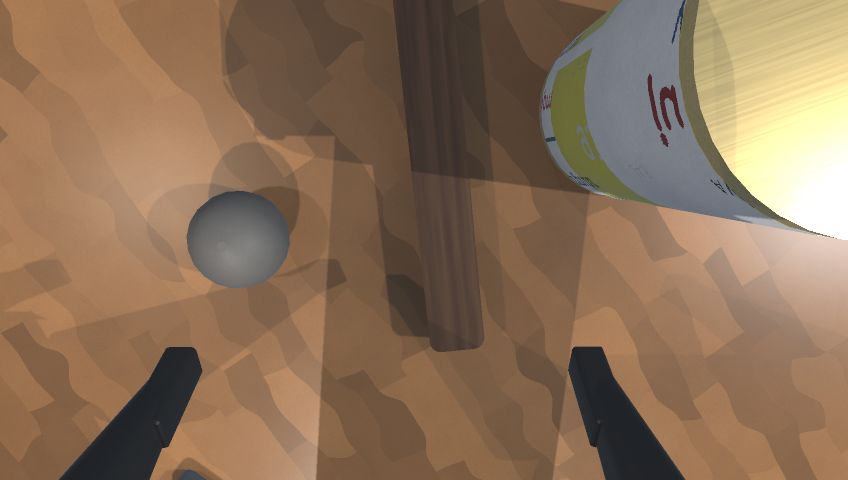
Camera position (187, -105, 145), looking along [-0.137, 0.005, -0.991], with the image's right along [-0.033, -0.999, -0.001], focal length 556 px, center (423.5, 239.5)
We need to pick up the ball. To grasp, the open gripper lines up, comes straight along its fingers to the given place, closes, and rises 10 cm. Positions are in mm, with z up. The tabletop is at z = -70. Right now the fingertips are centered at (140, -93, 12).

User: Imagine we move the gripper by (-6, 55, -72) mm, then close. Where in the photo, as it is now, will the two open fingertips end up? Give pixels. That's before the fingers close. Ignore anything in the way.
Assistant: (132, 313) and (374, 313)

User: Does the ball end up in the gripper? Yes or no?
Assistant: No

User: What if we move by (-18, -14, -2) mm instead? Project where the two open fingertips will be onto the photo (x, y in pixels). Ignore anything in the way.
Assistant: (261, 421) and (620, 420)
